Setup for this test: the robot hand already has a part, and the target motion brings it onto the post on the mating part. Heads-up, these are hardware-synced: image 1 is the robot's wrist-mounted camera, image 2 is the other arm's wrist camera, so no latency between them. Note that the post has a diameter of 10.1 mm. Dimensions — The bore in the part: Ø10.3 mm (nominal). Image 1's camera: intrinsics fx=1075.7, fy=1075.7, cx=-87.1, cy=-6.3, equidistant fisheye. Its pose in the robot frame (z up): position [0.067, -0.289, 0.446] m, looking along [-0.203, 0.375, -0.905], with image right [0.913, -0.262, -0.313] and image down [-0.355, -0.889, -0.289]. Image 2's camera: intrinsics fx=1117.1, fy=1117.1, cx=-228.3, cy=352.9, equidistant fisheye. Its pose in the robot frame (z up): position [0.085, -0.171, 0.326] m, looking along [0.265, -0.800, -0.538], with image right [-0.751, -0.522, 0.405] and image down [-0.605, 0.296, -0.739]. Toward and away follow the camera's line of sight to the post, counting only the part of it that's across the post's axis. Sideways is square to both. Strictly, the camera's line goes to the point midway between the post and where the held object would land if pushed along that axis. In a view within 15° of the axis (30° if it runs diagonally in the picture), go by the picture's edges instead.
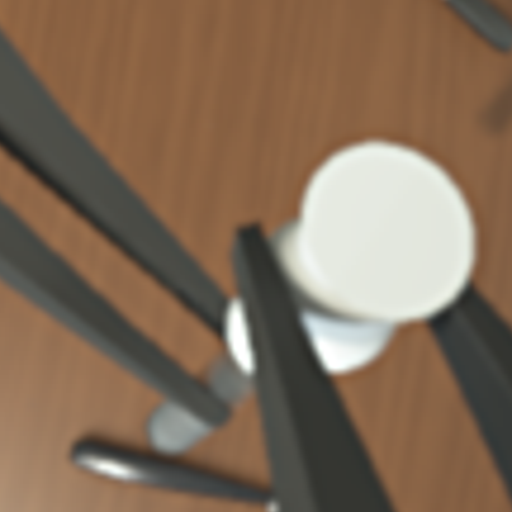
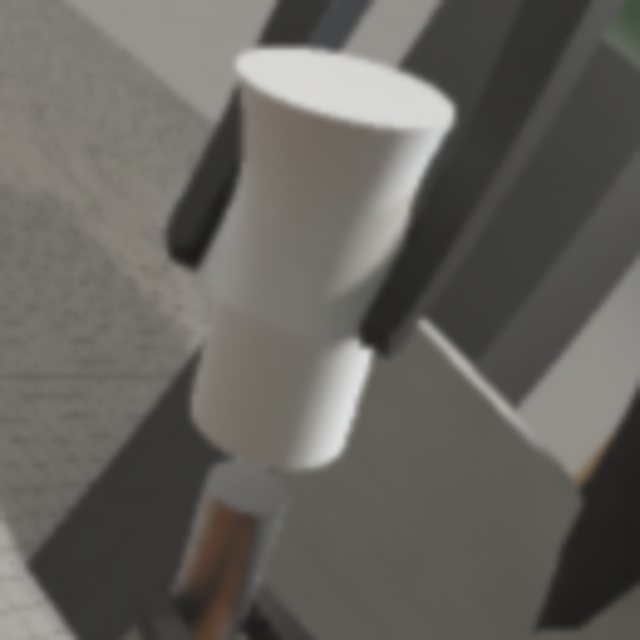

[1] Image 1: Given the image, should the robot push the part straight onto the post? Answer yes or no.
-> Yes. It's lined up and straight, so slide it straight on.
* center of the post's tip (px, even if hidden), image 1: (267, 345)
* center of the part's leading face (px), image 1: (285, 328)
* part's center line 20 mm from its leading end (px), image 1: (332, 285)
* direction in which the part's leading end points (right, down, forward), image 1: [-0.01, 0.56, 0.83]
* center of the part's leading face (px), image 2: (266, 421)
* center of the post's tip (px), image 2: (248, 486)
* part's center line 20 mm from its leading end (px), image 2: (307, 265)
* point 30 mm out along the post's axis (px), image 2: (308, 259)
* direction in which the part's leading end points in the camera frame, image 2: [0.01, 0.84, 0.54]
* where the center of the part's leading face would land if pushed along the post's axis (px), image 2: (248, 486)
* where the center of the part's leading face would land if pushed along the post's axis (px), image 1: (267, 345)
